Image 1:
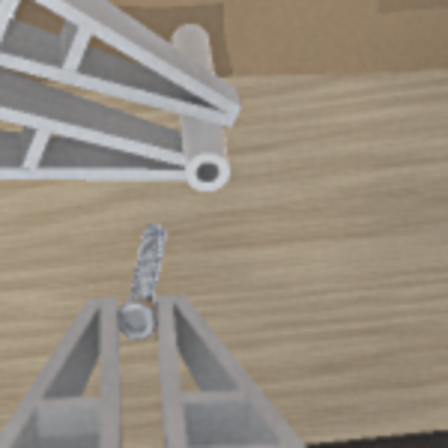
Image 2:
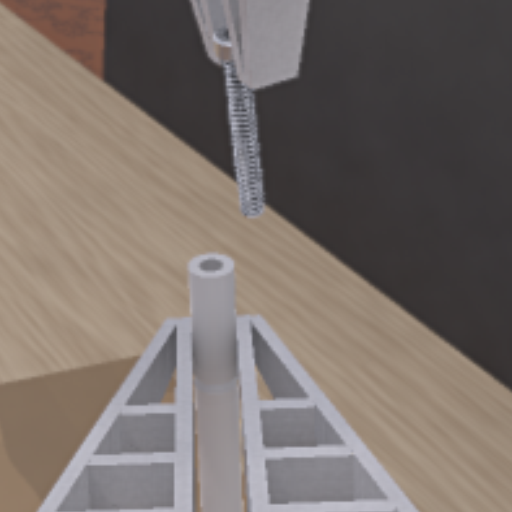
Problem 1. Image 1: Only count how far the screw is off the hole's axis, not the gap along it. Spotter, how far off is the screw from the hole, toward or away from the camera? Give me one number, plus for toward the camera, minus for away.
-2 mm
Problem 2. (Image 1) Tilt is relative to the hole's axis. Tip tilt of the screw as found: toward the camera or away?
As found, the tip is tilted 8° away from the camera.
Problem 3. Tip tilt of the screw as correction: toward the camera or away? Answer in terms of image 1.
As correction, the tip should be tilted 8° toward the camera.
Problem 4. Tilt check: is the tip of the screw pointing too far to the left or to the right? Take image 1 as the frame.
right
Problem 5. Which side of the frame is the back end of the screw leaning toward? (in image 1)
Left
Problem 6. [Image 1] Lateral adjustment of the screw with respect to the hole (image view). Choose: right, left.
Right
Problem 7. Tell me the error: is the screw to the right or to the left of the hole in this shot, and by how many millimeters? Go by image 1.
To the left, 8 millimeters
